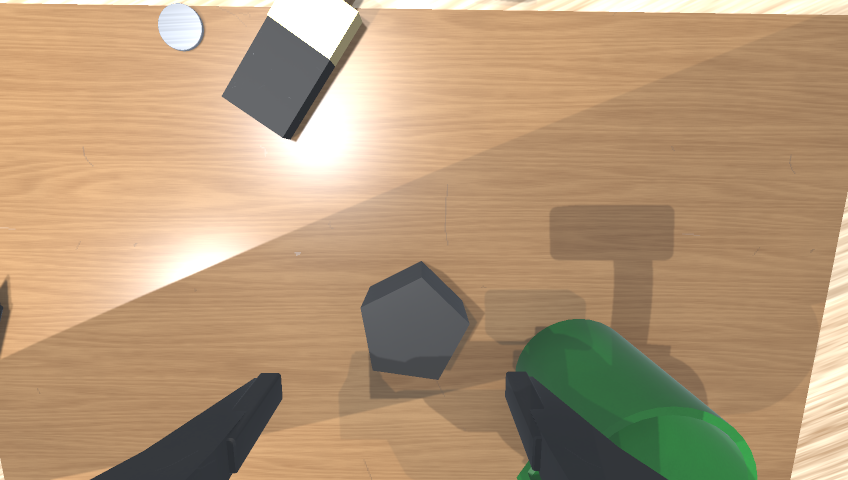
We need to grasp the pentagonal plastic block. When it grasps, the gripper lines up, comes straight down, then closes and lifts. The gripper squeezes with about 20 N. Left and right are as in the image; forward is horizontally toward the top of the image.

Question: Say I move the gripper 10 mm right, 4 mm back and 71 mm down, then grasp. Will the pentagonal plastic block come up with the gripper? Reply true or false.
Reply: true

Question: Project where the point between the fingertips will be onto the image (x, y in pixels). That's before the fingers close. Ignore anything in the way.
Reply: (421, 319)

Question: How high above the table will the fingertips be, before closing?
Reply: 16 mm

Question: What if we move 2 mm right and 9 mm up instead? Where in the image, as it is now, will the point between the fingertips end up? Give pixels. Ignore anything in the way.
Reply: (398, 400)

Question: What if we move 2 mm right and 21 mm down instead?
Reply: (401, 357)
